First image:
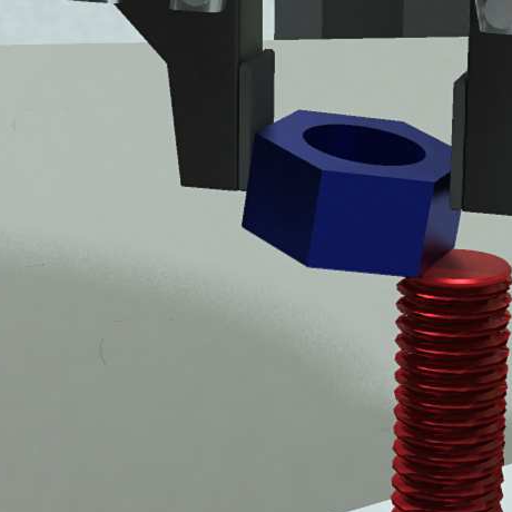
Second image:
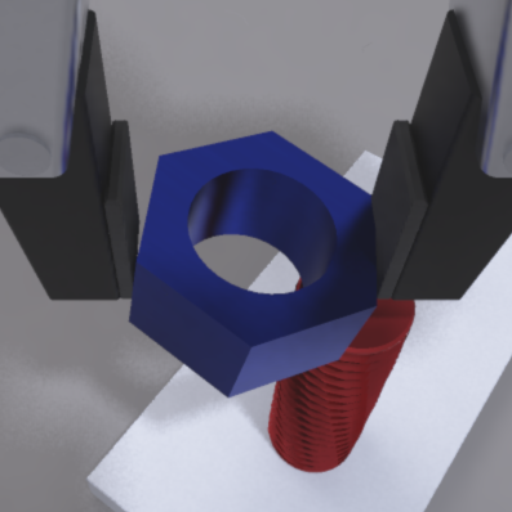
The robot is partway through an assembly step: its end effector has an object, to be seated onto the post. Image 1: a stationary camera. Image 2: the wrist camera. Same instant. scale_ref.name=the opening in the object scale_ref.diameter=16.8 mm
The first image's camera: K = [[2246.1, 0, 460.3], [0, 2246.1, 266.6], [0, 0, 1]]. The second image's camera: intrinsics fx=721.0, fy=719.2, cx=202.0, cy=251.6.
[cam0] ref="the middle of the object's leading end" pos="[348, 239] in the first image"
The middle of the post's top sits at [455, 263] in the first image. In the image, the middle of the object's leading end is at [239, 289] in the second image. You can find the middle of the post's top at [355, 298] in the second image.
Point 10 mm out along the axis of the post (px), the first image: [457, 192]
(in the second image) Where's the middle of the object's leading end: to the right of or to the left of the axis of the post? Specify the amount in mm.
Left, 14 mm
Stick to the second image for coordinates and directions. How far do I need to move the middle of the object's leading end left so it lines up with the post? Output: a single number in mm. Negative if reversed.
-14
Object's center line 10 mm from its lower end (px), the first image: [360, 169]
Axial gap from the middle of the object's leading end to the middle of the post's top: 2 mm
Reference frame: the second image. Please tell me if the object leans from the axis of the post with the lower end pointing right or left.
Left
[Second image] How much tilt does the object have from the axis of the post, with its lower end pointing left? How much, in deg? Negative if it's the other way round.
9
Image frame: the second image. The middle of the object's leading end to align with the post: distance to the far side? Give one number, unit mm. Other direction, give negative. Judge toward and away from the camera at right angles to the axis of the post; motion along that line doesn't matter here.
4
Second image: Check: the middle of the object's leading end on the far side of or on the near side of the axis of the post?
Near side
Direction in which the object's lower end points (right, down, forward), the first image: [-0.17, 0.93, 0.34]
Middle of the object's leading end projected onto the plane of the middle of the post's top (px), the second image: [239, 298]
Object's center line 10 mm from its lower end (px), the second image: [256, 245]
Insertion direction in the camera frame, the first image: [-0.04, 0.96, 0.28]
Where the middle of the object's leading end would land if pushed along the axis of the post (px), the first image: [348, 253]
